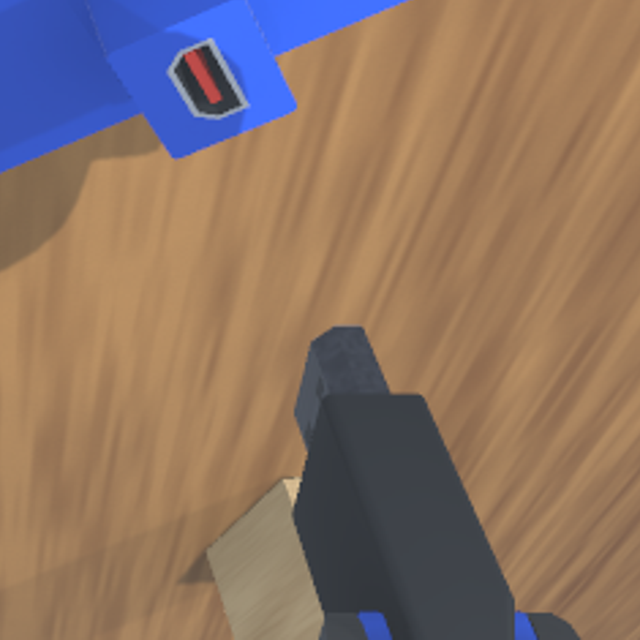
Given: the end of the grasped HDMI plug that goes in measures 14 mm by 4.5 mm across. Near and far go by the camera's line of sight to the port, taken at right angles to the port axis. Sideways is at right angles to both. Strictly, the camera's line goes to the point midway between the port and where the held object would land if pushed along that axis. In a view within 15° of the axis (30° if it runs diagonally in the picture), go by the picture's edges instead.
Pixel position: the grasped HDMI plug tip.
x=324, y=375
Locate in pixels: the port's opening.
x=205, y=83
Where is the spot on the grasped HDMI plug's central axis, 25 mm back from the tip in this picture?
x=416, y=619
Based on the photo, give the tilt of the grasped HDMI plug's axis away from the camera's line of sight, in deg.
51.3°
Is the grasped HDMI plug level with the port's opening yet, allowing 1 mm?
No
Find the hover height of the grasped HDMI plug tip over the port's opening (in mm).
34.9 mm
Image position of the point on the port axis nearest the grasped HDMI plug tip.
x=328, y=370
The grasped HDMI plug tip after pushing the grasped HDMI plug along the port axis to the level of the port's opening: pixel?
x=202, y=89
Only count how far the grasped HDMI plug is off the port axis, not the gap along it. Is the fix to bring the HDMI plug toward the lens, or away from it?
Toward the lens, 0.9 mm.
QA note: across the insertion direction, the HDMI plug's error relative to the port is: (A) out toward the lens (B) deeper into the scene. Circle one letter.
B
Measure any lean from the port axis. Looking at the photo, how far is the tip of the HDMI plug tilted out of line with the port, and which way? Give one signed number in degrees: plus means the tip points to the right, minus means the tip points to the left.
1.9°
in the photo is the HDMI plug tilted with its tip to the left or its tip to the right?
right
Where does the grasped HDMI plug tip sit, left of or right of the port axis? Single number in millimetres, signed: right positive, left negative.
-0.6
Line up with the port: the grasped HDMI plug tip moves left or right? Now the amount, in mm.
Right, 0.6 mm
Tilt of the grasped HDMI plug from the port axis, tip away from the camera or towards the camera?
Away
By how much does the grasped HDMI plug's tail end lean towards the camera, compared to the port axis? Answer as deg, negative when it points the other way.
17.0
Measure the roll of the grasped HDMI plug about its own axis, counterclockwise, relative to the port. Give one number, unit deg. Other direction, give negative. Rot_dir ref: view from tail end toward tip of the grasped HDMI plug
-29.1
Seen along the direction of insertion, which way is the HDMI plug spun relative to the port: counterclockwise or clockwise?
It's spun clockwise.
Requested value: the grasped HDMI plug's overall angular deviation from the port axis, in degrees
17.1°
